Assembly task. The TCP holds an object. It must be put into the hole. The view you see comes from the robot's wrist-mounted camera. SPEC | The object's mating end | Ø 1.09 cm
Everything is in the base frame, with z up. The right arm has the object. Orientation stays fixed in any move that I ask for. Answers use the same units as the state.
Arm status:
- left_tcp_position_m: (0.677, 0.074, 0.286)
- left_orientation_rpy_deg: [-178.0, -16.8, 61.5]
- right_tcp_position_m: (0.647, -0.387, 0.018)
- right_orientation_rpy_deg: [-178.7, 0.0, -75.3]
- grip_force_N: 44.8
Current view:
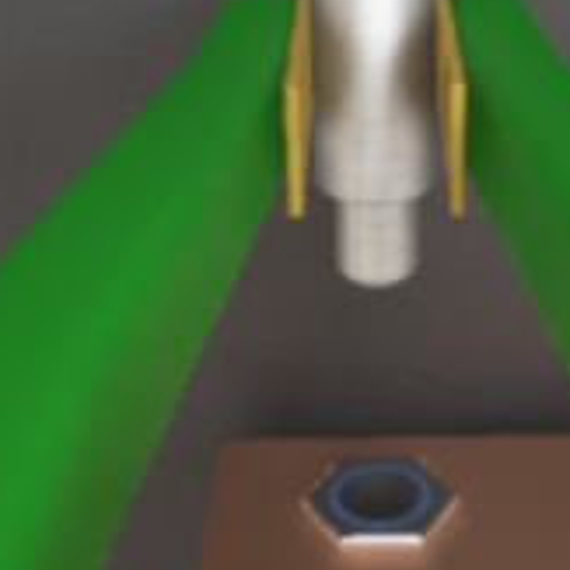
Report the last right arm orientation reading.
[-178.7, 0.0, -75.3]
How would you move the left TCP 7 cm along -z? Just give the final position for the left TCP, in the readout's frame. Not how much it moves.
(0.677, 0.074, 0.216)
